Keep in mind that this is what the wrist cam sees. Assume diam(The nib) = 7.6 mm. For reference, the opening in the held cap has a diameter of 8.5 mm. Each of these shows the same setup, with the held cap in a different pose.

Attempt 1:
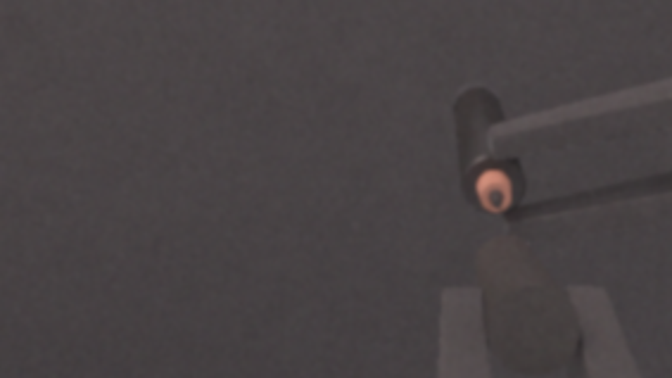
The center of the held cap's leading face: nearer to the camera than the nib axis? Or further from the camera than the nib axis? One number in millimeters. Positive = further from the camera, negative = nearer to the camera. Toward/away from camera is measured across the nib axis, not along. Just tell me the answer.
5
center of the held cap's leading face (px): (505, 265)
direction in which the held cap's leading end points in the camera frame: [0.02, -0.18, 0.98]

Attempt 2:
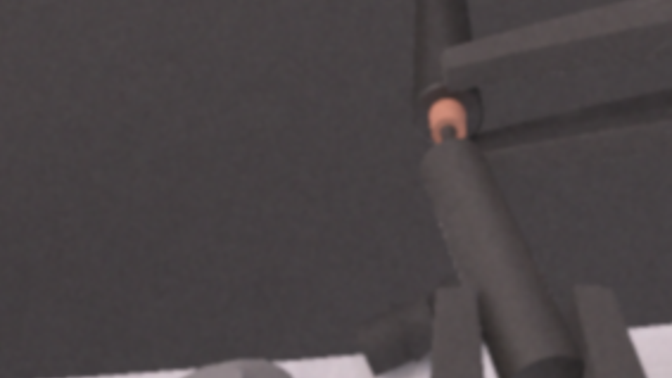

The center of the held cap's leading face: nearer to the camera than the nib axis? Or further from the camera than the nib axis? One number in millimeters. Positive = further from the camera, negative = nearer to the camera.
-2

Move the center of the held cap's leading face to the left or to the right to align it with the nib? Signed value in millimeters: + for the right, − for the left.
0
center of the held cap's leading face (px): (452, 165)
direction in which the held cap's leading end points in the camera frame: [-0.21, -0.64, 0.74]

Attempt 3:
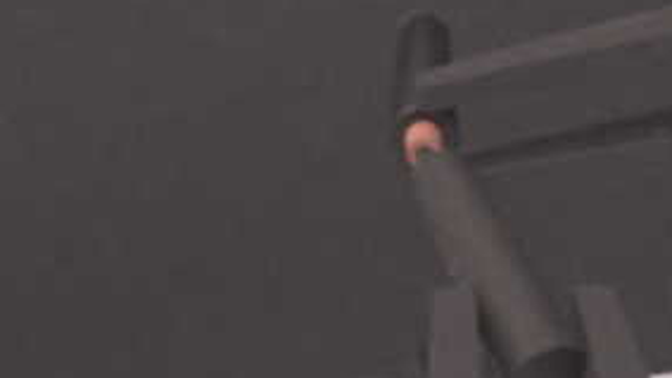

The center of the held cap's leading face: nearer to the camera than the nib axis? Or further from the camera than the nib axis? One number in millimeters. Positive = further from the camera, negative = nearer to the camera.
-2

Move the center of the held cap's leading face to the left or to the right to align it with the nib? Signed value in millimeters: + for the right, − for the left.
-3
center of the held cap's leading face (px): (441, 177)
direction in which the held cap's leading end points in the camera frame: [-0.25, -0.58, 0.77]

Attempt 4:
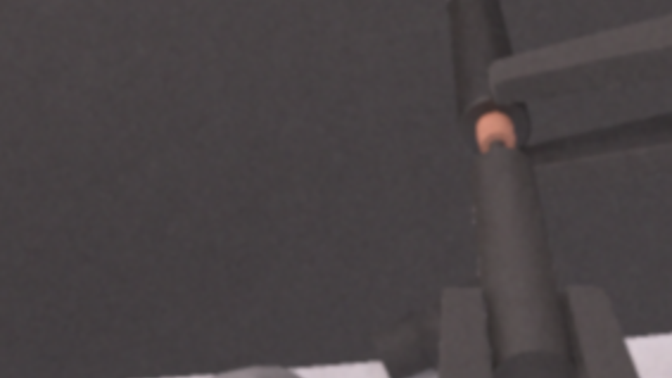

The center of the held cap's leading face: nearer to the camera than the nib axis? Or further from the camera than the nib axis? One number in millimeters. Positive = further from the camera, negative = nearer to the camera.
0

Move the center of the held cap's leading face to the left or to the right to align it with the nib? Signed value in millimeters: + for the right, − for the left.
0
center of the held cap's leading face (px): (502, 174)
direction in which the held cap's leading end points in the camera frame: [-0.01, -0.60, 0.80]

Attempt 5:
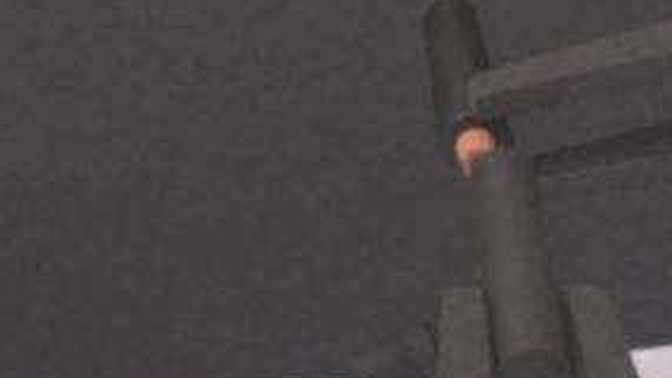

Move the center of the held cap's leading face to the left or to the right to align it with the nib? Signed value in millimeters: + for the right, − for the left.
-4
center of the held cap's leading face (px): (502, 174)
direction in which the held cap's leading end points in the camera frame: [-0.01, -0.60, 0.80]

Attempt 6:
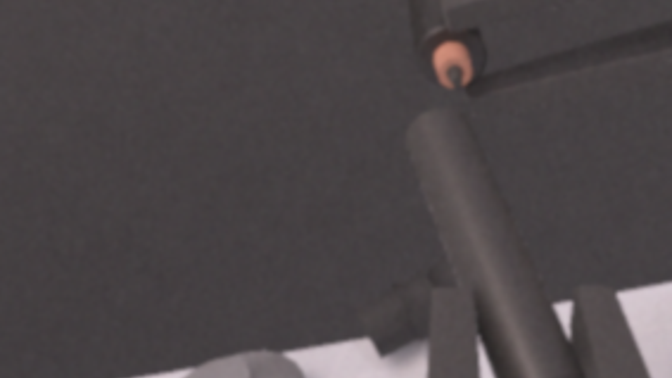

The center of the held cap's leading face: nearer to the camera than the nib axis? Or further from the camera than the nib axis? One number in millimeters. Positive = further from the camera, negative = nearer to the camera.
0

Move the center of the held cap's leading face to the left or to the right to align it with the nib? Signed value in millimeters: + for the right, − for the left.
6
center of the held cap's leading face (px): (437, 133)
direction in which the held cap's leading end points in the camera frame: [-0.27, -0.76, 0.59]
